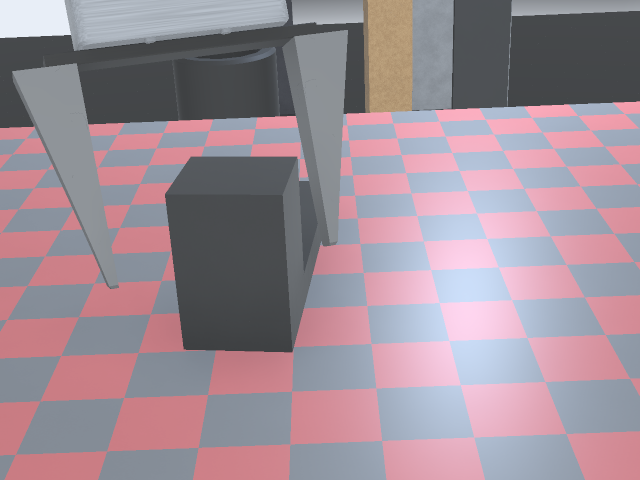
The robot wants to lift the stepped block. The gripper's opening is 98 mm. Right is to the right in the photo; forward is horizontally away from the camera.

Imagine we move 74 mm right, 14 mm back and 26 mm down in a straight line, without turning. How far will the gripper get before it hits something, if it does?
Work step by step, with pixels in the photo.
Path of the gripper's tip: [225, 266] to [391, 325]
Height above the table: 18 mm to -8 mm
After 34 mm, a finger hits the stepped block at [190, 311].
Answer: About 34 mm
